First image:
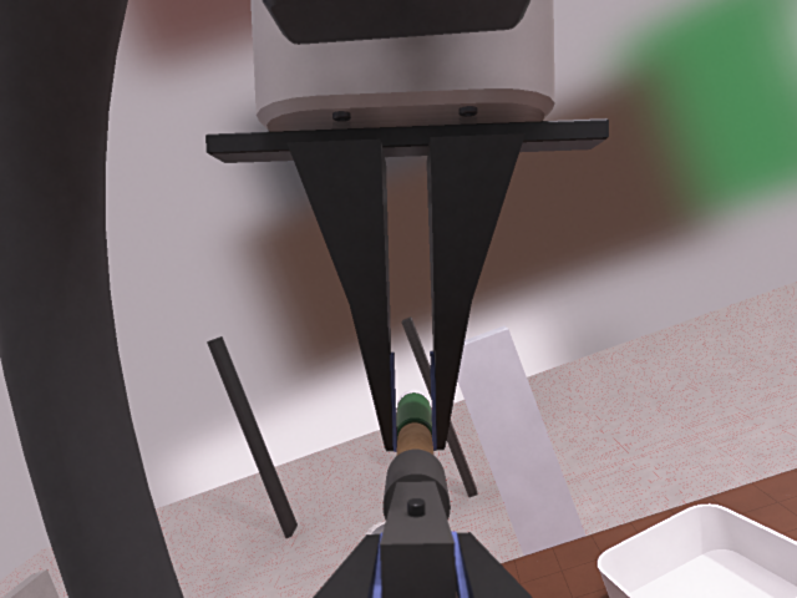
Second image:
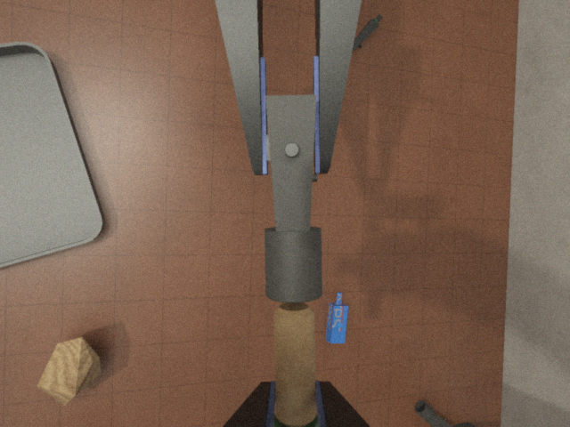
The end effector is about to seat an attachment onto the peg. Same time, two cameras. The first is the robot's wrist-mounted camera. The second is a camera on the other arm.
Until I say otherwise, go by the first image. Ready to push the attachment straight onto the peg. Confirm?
Yes. It's lined up and straight, so guide it straight on.
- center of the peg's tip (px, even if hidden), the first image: [415, 473]
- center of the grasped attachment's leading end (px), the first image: [415, 478]
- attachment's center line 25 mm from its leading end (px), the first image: [416, 519]
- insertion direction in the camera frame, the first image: [0.02, -0.03, 1.00]
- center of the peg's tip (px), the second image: [294, 306]
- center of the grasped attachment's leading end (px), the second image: [293, 294]
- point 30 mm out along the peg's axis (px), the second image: [292, 199]
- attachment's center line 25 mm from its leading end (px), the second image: [292, 206]
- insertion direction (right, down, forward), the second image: [0.02, 1.00, 0.06]
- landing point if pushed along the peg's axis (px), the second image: [294, 306]
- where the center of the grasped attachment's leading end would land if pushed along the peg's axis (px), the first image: [415, 473]
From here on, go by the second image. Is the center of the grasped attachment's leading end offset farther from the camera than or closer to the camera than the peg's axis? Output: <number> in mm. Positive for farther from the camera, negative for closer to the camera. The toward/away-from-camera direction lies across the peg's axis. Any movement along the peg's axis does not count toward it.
0.0
